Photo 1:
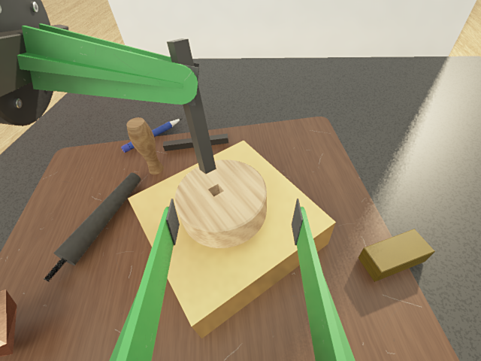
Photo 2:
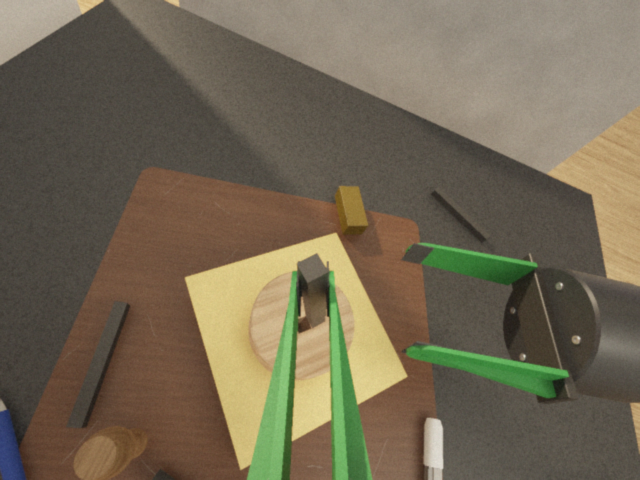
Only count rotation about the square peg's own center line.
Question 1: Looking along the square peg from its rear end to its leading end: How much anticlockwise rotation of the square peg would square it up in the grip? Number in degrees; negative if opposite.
-29
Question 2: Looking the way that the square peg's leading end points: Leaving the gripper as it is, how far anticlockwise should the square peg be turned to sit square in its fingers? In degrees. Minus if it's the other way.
-29
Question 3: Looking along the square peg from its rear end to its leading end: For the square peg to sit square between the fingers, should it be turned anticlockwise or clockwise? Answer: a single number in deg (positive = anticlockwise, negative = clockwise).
-29
